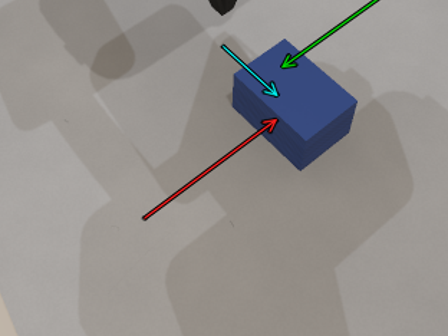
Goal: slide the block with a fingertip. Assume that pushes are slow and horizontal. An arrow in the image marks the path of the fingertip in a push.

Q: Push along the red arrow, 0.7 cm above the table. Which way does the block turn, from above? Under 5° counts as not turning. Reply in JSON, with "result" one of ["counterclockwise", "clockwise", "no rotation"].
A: {"result": "no rotation"}
